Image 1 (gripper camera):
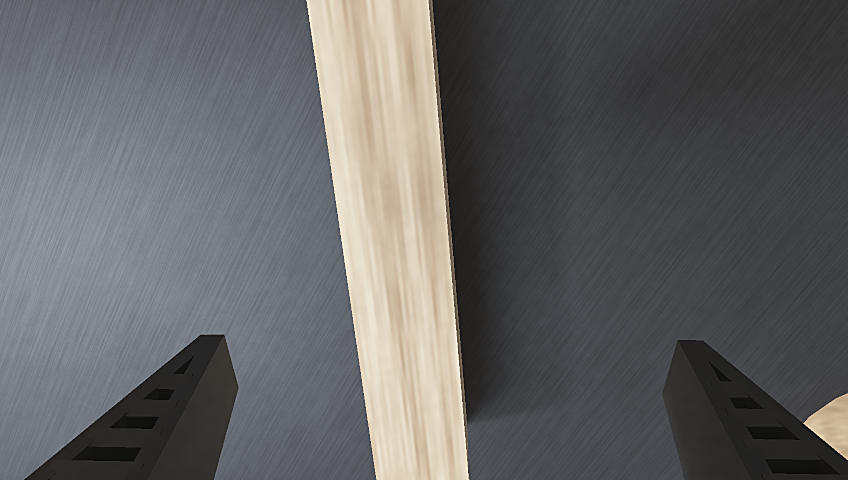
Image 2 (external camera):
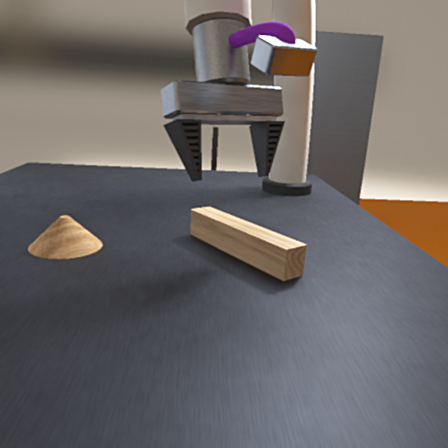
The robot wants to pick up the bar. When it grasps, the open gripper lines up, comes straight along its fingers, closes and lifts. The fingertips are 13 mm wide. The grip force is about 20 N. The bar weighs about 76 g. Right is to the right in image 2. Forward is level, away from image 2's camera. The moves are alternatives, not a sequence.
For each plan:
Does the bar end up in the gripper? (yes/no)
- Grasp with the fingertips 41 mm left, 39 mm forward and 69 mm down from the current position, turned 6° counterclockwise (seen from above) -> yes
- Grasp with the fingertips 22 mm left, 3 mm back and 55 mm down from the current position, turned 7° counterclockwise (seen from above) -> no
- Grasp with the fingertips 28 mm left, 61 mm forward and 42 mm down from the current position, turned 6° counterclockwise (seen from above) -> no
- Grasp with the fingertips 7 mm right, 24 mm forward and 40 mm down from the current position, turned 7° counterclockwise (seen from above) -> no
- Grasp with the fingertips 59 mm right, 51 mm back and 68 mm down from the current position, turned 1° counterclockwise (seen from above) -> yes
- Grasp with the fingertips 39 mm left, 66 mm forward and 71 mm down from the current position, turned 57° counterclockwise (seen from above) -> no
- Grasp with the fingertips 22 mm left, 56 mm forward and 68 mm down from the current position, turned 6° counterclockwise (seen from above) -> yes
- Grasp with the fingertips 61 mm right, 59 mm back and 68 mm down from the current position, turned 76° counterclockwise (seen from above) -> no
